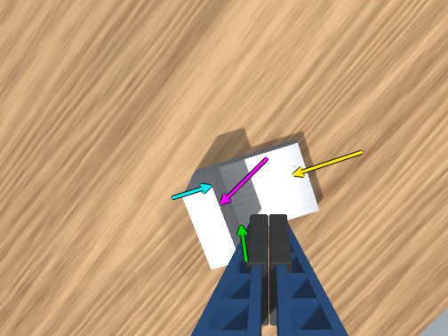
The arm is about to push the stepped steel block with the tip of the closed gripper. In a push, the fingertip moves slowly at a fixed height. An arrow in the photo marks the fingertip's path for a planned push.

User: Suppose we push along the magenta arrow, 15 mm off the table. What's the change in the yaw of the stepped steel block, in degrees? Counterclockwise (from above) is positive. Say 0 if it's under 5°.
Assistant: 24
